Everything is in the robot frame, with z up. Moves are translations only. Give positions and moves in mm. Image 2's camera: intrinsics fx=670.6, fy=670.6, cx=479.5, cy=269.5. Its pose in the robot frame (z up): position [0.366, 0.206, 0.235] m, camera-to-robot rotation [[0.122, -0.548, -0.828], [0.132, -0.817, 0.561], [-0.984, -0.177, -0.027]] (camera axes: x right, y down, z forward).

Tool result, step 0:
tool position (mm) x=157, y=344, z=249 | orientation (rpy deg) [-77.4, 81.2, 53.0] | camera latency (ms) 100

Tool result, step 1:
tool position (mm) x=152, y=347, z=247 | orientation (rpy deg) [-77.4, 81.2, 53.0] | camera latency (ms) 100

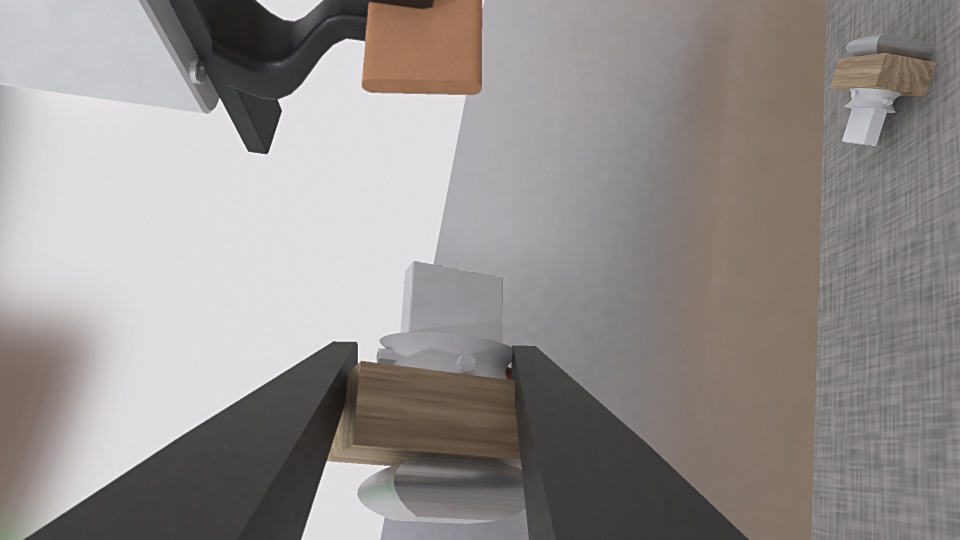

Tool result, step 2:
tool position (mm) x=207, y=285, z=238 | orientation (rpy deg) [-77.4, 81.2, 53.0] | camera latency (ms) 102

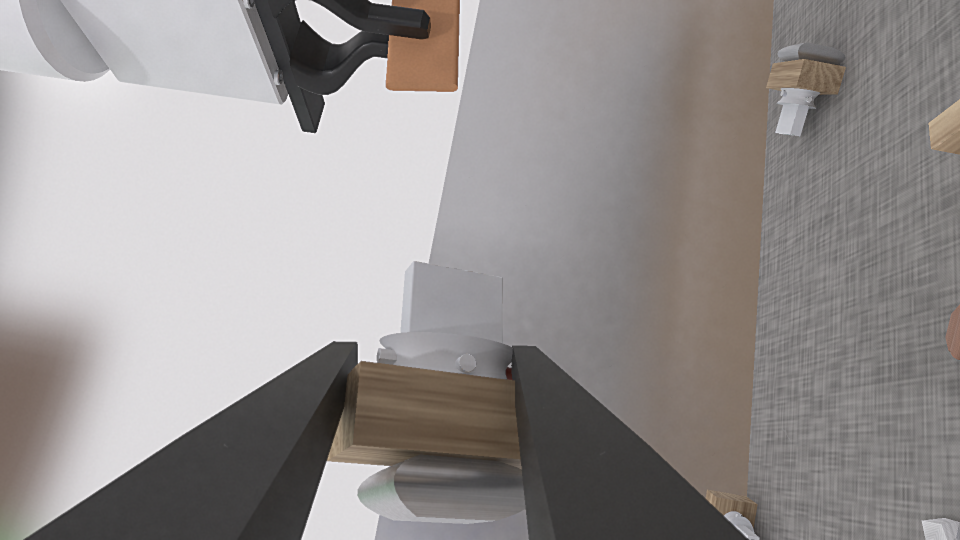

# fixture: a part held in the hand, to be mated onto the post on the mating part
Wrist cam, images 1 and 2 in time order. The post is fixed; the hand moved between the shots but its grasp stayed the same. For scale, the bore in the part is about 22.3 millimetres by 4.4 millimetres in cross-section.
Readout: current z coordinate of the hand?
238
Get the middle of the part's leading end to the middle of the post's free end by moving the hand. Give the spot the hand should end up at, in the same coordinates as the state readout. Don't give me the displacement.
x=221, y=340, z=258
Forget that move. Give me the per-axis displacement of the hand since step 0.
x=50, y=-59, z=-11
